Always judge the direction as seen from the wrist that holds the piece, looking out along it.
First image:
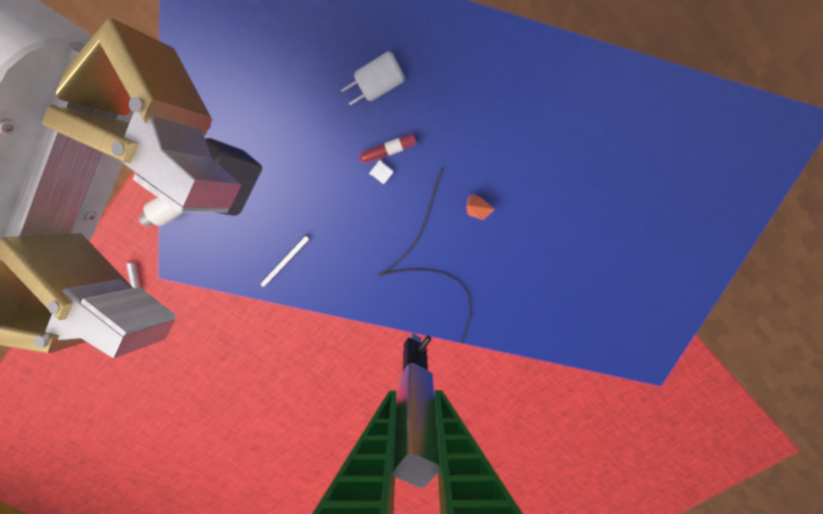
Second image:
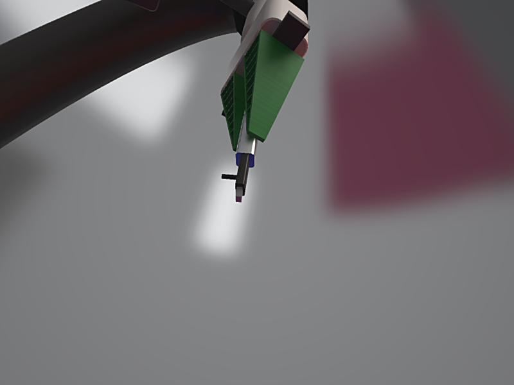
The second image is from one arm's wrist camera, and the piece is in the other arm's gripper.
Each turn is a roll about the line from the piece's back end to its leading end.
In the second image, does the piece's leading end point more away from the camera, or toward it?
toward
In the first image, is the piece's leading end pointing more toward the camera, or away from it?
away
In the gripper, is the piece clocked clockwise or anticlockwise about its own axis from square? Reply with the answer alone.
clockwise
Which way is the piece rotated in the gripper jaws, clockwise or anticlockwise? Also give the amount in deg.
clockwise, 31.3°
